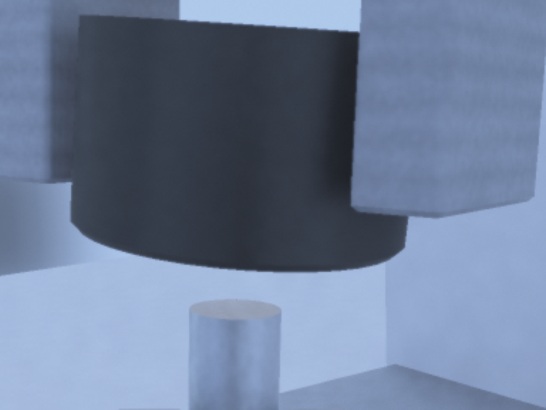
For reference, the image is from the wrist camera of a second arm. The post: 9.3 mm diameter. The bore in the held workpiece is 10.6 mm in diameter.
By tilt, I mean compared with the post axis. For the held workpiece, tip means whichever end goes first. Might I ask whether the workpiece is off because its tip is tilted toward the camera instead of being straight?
No

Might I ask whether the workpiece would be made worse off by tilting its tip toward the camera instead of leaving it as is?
No

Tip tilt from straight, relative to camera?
3° away from the camera.

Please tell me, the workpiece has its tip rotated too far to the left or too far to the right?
Too far to the left.

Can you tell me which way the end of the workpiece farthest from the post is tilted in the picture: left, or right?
Right

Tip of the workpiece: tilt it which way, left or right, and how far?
4° to the right
